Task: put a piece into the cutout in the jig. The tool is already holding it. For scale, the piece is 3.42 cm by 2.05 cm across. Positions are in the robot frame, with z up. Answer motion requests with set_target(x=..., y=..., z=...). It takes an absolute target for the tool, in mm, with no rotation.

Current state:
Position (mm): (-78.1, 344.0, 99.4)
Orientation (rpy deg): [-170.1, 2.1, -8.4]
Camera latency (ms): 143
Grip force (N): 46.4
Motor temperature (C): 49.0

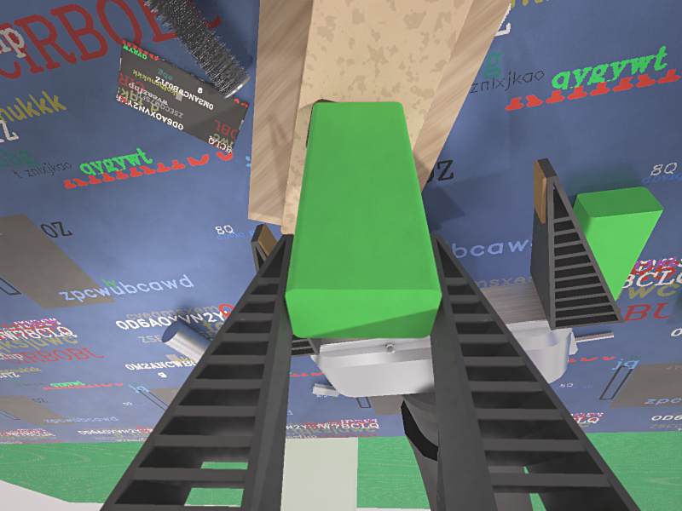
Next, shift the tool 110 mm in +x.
set_target(x=31.9, y=344.0, z=99.4)
